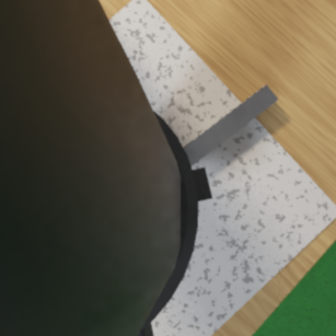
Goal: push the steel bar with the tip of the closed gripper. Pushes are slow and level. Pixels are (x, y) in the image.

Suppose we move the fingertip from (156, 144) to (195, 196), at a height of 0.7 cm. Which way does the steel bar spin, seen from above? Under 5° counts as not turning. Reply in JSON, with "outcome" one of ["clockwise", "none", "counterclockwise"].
{"outcome": "counterclockwise"}
